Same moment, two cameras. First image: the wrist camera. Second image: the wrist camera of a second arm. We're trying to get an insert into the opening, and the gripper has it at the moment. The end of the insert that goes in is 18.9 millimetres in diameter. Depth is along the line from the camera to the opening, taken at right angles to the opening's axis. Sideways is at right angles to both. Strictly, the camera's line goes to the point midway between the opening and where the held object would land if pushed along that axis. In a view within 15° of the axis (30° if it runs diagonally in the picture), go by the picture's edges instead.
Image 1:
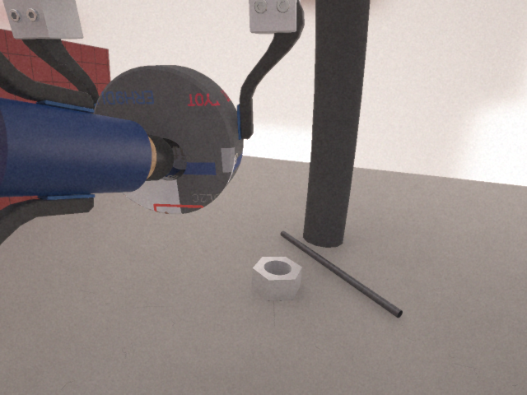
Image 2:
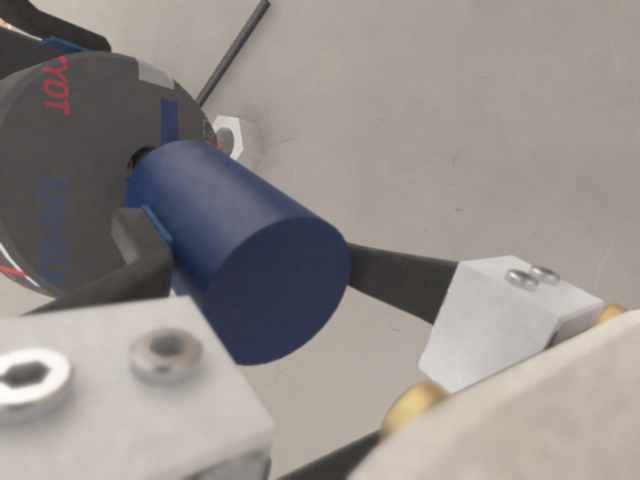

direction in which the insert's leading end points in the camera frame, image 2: [-0.58, -0.42, 0.70]
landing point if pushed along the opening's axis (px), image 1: [167, 155]
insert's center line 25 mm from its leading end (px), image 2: [199, 210]
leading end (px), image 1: [161, 158]
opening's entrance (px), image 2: [158, 180]
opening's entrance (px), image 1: [165, 159]
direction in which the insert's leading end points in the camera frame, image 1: [0.50, -0.04, 0.86]
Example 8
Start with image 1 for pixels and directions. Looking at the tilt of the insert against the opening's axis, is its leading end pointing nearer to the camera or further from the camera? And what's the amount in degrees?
nearer, 10°
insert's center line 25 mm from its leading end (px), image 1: [108, 155]
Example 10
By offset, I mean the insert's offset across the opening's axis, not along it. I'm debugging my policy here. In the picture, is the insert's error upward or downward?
Upward
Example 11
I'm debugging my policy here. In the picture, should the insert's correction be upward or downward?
Downward
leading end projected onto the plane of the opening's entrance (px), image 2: [151, 175]
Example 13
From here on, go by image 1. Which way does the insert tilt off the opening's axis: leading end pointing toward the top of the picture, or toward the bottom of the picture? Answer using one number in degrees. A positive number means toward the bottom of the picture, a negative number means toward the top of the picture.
25
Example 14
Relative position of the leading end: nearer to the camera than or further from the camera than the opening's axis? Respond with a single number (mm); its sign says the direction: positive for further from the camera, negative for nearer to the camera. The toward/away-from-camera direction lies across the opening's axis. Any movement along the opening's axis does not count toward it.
-2.1
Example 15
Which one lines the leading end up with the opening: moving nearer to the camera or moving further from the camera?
further
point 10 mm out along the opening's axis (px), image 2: [181, 179]
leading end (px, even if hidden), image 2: [165, 175]
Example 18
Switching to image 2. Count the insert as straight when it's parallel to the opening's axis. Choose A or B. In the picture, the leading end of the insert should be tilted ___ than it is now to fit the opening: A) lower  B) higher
A
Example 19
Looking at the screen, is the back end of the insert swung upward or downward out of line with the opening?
downward
